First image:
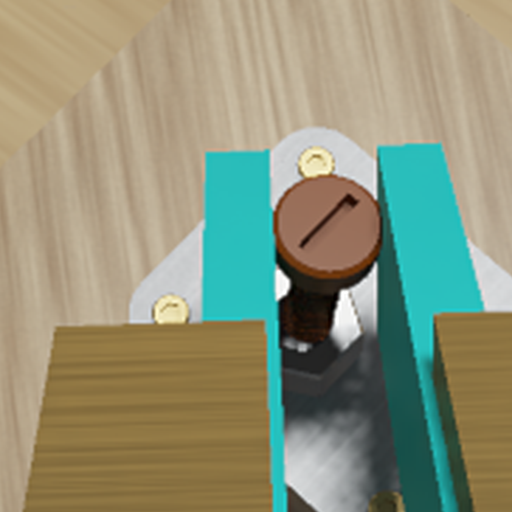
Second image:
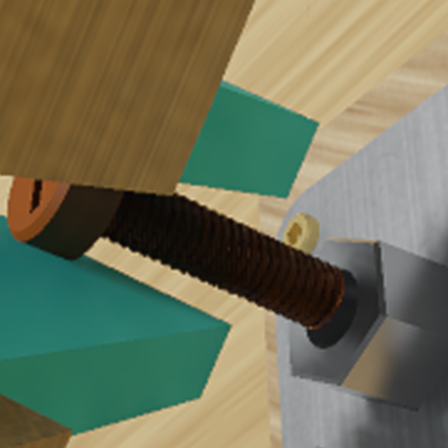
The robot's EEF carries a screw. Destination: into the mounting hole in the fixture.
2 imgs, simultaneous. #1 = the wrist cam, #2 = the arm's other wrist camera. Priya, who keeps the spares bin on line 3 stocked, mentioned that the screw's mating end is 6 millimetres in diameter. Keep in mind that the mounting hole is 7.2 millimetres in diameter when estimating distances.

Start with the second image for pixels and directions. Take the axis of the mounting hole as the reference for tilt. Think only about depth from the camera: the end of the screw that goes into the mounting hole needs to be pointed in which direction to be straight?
Away from the camera
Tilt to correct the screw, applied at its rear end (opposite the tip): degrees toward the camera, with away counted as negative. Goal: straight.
4°
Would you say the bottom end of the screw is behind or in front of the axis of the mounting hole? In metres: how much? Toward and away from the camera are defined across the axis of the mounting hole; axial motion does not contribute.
In front, 0.0006 m
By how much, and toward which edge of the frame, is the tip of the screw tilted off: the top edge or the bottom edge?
4° toward the bottom edge
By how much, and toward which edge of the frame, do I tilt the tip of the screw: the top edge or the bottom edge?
4° toward the top edge
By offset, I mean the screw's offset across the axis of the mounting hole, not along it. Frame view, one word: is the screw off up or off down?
up
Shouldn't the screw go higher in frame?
No
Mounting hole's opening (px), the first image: (301, 319)
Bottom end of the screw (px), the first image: (308, 319)
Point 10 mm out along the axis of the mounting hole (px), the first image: (302, 295)
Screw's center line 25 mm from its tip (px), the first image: (326, 235)
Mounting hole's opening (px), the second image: (331, 308)
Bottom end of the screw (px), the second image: (324, 298)
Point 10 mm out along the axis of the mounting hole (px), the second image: (238, 276)
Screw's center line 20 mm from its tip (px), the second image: (127, 209)
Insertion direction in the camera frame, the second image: [0.79, 0.27, 0.56]
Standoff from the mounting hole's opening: 0.0014 m
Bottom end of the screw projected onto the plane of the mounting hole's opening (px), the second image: (337, 302)
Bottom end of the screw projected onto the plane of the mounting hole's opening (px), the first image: (307, 323)
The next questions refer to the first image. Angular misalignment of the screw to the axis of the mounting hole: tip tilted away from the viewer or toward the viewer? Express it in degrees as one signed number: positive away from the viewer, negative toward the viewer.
-5
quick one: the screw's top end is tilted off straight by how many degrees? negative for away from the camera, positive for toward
-5°
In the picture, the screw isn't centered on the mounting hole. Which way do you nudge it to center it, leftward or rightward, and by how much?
Leftward, 0.7 mm
